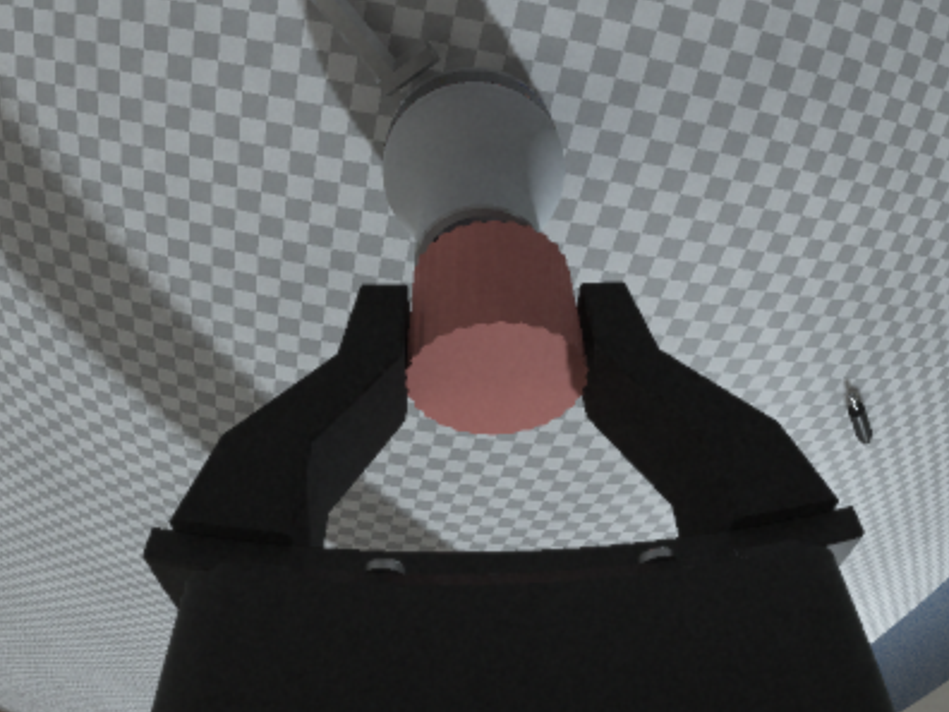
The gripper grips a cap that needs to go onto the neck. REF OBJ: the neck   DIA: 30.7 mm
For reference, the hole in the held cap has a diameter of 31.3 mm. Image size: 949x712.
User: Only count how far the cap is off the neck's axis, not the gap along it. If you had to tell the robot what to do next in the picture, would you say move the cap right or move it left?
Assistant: I'd say move it left.

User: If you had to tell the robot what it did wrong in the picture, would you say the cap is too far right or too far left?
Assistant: I'd say it's too far right.

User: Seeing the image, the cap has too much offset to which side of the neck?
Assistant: The right

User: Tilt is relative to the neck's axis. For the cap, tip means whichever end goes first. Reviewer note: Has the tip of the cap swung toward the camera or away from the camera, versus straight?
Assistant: The tip has swung 6° toward the camera.

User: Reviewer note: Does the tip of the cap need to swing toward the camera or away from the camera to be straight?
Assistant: The tip needs to swing 6° away from the camera.
